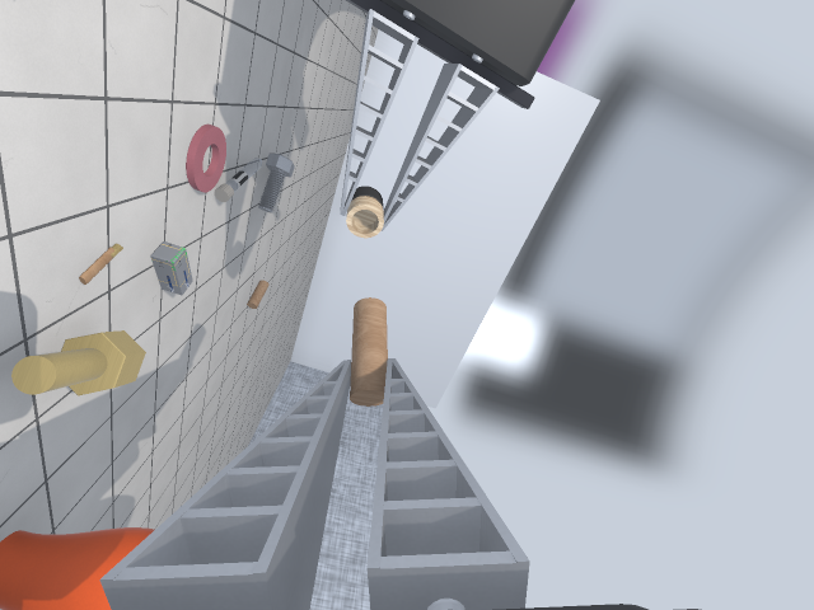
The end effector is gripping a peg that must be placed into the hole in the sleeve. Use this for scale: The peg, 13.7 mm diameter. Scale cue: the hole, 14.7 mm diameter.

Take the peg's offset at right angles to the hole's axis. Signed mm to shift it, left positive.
3.3 mm
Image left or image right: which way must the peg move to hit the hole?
Image left
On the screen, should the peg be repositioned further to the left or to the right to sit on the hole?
It should be repositioned further to the left.
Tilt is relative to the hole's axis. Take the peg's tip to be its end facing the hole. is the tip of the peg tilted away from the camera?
no
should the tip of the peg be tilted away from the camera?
yes
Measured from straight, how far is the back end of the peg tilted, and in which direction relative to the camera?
9°, away from the camera
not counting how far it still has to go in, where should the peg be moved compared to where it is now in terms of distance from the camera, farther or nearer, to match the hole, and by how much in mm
nearer, 4.3 mm
